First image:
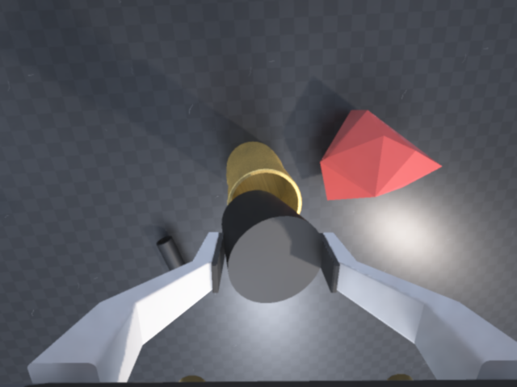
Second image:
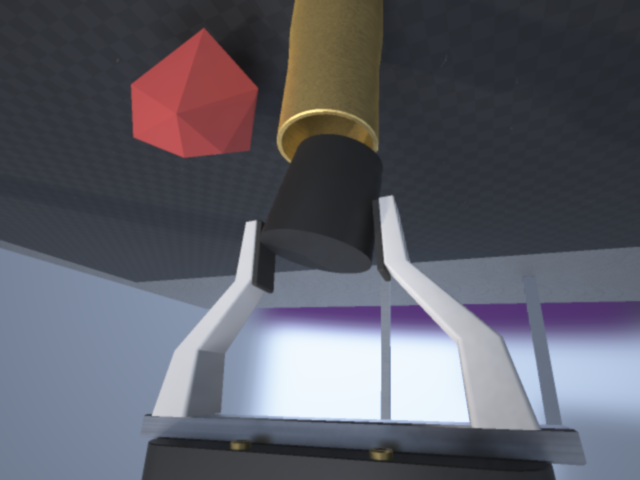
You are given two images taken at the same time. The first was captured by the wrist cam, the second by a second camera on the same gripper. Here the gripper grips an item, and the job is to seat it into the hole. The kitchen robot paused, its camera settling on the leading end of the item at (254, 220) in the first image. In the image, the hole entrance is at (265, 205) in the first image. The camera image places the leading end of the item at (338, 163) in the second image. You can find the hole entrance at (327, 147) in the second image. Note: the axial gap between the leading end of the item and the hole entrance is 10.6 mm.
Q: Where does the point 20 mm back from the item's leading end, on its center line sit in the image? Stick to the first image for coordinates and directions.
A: (266, 242)
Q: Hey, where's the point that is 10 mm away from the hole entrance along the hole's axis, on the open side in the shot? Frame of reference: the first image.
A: (267, 213)
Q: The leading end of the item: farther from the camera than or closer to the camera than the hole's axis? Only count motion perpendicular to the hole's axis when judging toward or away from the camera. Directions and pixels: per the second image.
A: Closer
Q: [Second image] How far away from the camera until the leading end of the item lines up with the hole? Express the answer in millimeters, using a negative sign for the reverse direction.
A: 5.4
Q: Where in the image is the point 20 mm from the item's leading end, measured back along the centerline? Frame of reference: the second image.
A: (325, 214)
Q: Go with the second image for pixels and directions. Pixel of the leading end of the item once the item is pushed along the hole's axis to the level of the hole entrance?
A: (340, 139)
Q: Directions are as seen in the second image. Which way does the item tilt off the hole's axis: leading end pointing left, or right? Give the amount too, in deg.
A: 9.5° right
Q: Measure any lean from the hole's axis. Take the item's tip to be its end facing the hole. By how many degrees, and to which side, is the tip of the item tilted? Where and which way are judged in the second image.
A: 9.5° to the right
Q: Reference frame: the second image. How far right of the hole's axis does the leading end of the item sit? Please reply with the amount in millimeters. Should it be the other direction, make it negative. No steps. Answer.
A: 4.7
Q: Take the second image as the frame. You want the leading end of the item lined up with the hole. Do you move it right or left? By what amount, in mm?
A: 4.7 mm left
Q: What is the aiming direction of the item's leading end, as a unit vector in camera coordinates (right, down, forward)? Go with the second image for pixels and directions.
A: [0.24, -0.91, 0.34]
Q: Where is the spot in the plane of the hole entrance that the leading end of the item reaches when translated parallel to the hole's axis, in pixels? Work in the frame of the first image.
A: (252, 212)
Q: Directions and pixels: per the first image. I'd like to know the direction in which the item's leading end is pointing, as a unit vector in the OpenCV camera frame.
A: [-0.26, -0.34, 0.90]
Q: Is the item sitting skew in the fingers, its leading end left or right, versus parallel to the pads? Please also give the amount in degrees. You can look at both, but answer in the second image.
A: 14.2° right
